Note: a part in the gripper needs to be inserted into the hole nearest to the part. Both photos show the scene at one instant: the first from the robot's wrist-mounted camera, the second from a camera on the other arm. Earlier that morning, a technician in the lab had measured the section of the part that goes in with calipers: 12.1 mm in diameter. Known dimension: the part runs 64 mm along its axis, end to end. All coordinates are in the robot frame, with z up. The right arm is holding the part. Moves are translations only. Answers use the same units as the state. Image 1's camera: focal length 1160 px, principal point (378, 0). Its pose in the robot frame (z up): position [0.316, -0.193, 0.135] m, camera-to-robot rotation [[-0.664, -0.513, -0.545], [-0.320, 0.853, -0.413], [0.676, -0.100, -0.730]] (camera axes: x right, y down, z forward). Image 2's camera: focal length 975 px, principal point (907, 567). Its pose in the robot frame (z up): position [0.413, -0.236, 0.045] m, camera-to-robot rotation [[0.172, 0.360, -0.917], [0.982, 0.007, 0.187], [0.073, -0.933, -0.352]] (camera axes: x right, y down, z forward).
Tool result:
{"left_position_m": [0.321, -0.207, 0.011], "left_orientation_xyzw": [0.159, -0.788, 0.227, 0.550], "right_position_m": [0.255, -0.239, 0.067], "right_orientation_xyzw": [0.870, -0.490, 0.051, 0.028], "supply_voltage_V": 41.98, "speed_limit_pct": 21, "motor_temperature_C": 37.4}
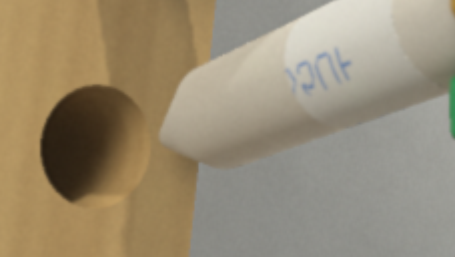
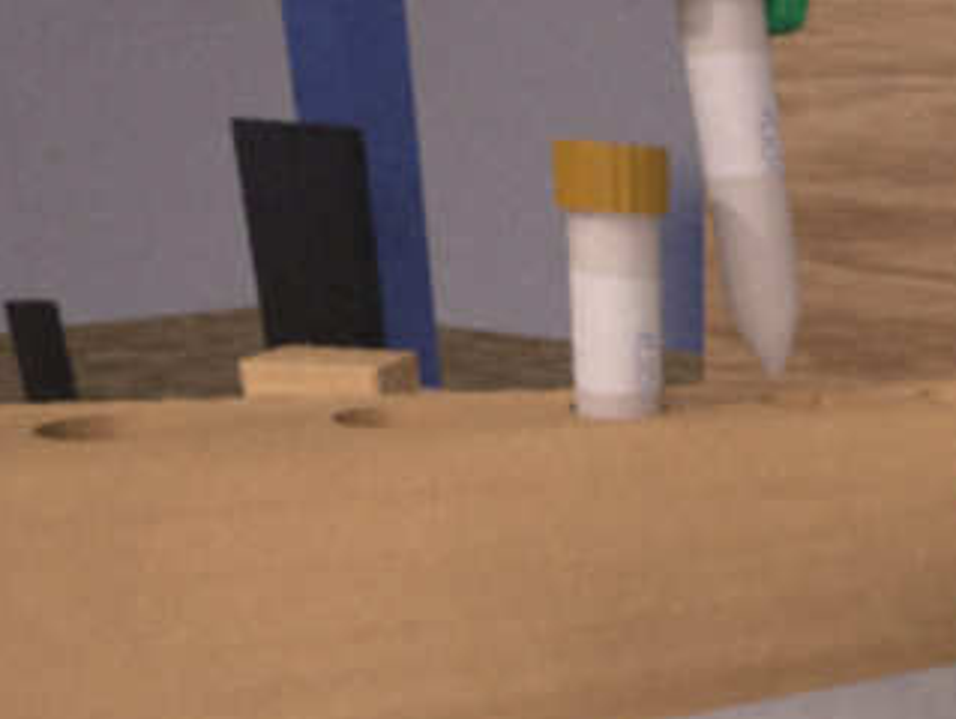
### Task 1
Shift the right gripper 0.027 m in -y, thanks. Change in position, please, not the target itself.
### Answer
[0.000, -0.027, 0.000]
